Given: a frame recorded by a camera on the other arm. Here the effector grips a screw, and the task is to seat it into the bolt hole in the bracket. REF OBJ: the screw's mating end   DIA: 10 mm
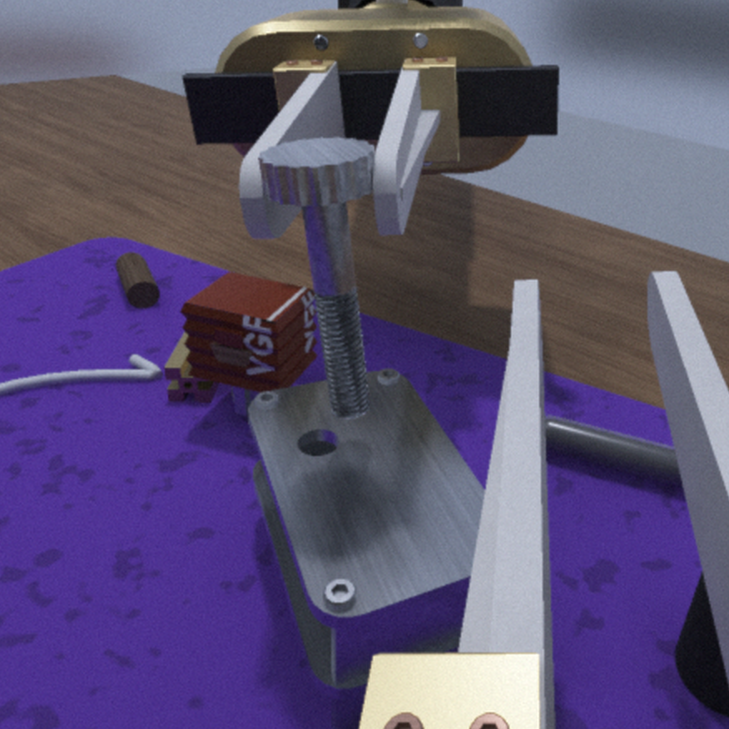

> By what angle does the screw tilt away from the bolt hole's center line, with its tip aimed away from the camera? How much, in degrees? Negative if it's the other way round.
-1

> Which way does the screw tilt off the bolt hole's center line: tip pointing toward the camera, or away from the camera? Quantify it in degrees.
Toward, 1°

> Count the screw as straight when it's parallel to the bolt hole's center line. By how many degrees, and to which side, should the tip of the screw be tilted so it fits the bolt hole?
7° to the left

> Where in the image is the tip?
[350, 408]

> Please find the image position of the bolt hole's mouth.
[318, 442]

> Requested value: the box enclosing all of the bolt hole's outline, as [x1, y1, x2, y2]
[297, 429, 339, 456]

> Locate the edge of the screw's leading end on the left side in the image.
[331, 410]

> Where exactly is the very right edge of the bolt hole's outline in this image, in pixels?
[339, 441]

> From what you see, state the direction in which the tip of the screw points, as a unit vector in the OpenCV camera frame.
[0.02, 0.89, 0.45]

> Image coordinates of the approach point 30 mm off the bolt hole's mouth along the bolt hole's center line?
[317, 344]

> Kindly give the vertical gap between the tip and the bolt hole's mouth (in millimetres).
11.3 mm

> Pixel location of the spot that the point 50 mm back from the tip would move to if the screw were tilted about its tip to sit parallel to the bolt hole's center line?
[353, 224]

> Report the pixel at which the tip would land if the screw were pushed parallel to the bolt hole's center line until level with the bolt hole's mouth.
[350, 443]

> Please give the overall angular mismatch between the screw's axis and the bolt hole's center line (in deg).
7°
